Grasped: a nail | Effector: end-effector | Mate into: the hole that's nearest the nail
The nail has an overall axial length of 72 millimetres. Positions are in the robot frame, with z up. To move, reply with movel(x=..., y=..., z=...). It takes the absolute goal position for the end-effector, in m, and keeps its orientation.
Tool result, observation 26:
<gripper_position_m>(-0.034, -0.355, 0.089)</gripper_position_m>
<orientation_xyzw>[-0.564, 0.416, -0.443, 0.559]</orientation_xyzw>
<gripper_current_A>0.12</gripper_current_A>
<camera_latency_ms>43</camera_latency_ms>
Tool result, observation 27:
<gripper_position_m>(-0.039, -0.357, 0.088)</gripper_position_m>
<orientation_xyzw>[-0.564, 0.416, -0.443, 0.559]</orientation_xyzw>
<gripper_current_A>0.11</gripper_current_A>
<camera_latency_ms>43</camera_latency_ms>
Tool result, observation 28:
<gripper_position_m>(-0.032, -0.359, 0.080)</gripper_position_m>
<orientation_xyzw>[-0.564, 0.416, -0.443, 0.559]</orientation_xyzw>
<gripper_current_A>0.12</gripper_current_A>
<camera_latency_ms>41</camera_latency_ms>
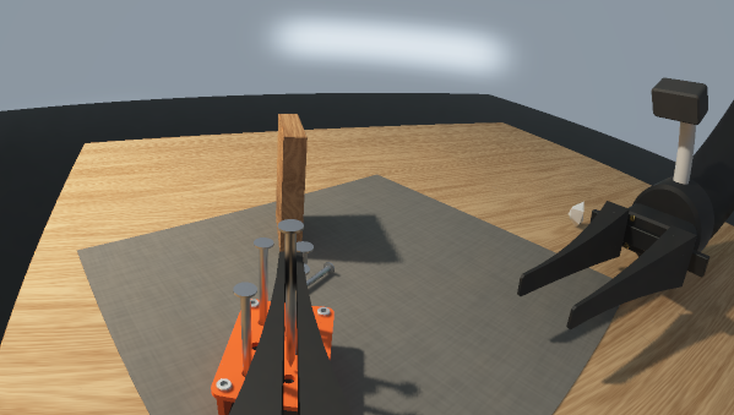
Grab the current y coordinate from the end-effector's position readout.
-0.359 m
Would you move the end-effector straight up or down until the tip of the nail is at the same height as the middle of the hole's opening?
movel(x=-0.032, y=-0.359, z=0.078)
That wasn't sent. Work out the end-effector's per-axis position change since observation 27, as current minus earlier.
(0.007, -0.002, -0.008)
